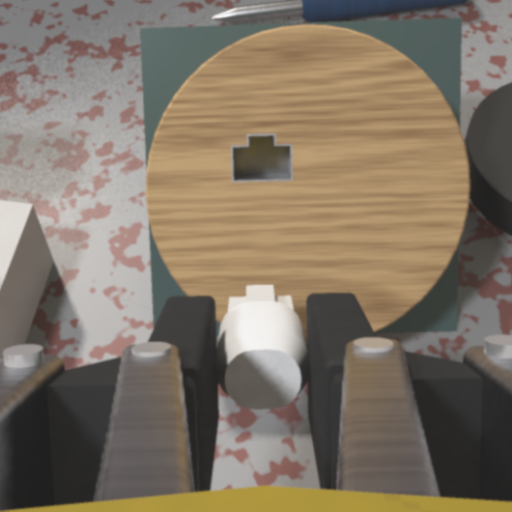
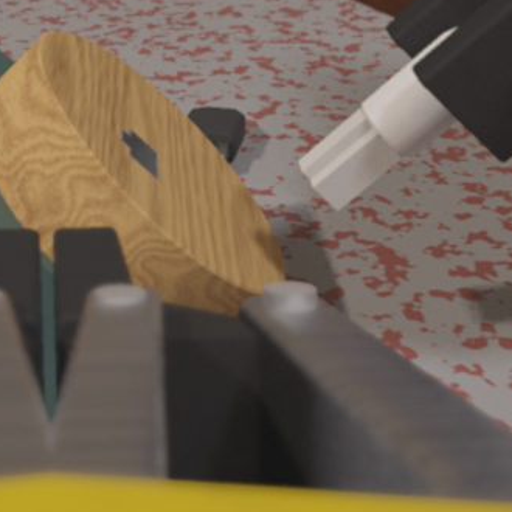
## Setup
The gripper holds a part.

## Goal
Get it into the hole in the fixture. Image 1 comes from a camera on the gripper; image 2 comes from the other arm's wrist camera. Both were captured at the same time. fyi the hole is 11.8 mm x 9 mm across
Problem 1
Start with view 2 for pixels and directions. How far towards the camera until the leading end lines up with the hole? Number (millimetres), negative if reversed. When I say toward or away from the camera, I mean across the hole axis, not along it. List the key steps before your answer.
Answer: Leading end at (319, 186), hole at (143, 154)
Gap along the axis ≈ 18.3 mm
Pushed straight in, it lands at (246, 247)
Its miss has a component of 13.4 px farther from the camera
Scale that way ≈ 1.52 px/mm
Offset = 13.4 / 1.52 = 8.8 mm
Answer: 8.8
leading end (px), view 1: (260, 313)
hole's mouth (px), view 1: (261, 163)
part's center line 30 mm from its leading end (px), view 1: (262, 359)
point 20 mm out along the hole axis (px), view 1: (262, 170)
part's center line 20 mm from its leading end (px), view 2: (406, 114)
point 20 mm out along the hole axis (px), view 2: (222, 81)
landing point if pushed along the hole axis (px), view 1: (260, 292)
